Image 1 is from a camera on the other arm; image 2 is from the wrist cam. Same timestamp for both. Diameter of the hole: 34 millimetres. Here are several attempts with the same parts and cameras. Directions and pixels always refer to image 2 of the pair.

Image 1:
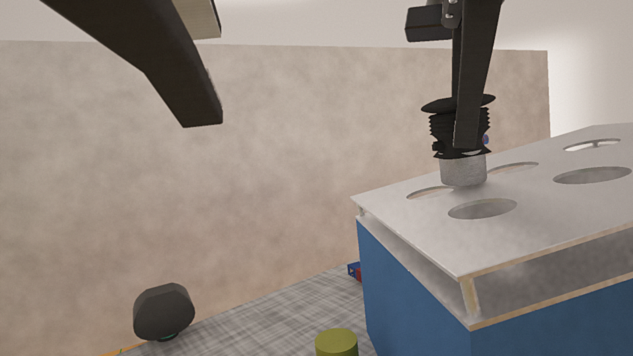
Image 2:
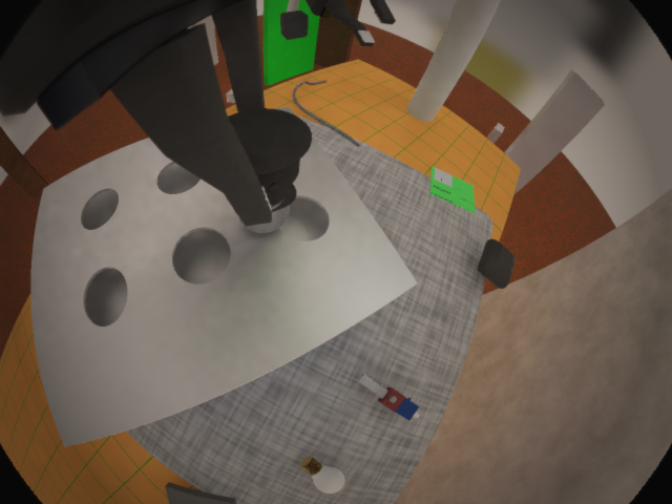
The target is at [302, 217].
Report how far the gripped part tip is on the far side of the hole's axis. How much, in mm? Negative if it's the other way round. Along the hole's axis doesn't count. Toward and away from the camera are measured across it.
-4
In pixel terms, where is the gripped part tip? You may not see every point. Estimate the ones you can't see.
[263, 212]
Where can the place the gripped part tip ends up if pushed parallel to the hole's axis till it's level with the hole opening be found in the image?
[263, 215]

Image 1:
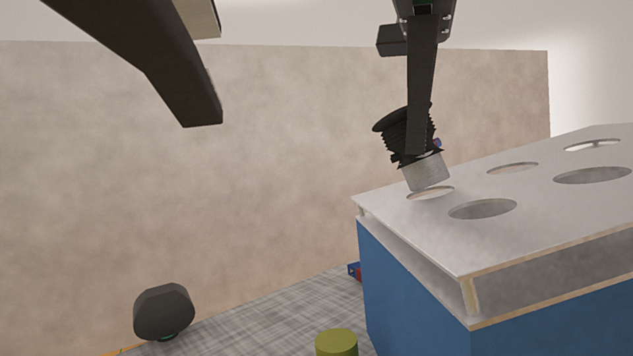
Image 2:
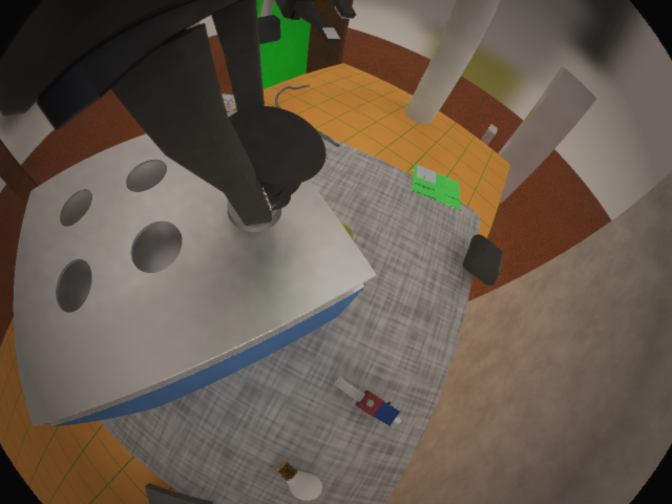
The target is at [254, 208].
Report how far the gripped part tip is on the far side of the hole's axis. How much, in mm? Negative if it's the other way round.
-2
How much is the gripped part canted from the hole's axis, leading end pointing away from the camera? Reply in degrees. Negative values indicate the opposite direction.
7.8
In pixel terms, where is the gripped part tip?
[251, 205]
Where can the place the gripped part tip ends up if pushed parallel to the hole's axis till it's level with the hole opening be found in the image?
[251, 211]

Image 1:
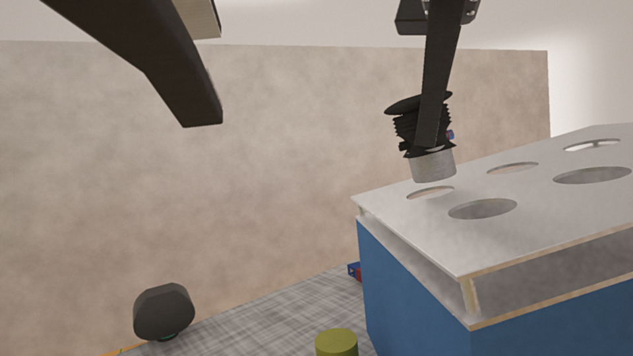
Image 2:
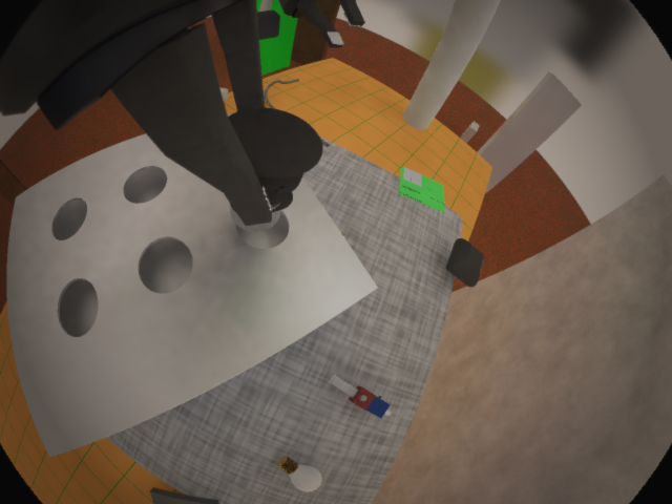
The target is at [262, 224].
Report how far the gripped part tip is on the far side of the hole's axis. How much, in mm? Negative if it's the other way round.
1
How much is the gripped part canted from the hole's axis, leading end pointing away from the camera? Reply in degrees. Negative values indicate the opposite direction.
0.0
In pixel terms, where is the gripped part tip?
[254, 211]
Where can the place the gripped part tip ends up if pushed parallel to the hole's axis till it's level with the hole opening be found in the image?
[253, 220]
